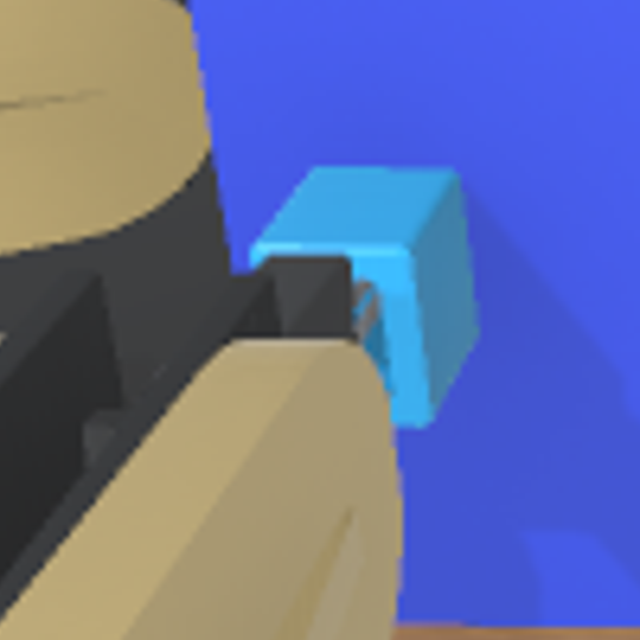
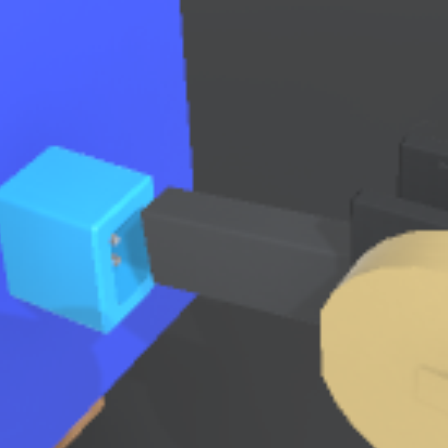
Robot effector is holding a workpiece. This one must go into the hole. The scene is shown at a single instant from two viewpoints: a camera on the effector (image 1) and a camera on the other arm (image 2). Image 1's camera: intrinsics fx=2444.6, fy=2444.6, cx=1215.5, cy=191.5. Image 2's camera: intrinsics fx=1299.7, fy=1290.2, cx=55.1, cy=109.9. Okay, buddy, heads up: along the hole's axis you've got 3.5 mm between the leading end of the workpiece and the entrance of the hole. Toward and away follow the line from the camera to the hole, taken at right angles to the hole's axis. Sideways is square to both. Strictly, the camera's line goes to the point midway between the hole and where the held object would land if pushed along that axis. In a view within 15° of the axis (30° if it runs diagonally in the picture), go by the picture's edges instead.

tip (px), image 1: [315, 312]
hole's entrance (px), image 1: [340, 340]
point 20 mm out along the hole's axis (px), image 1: [227, 515]
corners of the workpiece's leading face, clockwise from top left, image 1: [268, 249], [353, 252], [361, 375], [277, 372]
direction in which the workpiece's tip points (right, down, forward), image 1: [-0.04, -0.33, 0.94]
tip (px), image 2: [159, 234]
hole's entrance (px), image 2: [130, 256]
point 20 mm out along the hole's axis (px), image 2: [323, 325]
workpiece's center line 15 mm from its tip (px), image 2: [308, 267]
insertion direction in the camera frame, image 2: [-0.79, -0.24, 0.56]
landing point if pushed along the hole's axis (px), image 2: [127, 223]
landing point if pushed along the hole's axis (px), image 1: [333, 286]
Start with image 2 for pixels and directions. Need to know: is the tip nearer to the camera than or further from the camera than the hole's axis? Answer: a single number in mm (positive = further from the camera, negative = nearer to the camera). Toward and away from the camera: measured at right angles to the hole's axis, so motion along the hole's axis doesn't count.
-3
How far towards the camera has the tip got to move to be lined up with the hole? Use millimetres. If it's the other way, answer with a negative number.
-3
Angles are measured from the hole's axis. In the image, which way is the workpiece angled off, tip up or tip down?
Tip down
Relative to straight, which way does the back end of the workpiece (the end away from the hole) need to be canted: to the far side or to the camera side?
Far side
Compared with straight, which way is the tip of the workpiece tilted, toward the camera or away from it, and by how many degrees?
Away from the camera, 3°
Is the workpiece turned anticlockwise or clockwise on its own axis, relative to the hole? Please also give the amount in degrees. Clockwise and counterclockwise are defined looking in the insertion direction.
clockwise, 2°
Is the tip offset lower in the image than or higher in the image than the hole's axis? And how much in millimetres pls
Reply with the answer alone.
higher, 3 mm
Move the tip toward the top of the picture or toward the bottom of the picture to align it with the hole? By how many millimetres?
down, 3 mm
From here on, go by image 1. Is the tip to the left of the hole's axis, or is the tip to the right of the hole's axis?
left
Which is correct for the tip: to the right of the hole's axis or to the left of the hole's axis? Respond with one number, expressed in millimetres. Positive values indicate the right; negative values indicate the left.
-2
